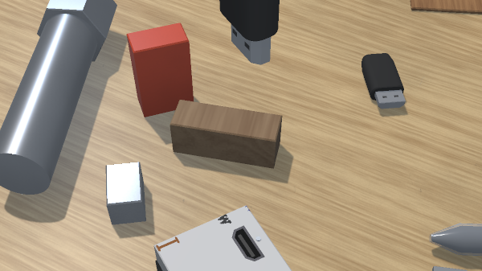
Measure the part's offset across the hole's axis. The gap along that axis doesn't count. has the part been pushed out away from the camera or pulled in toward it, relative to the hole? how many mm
pushed out away from the camera, 1.0 mm

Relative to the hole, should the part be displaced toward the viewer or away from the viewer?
Toward the viewer

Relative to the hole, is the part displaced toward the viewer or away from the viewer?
Away from the viewer
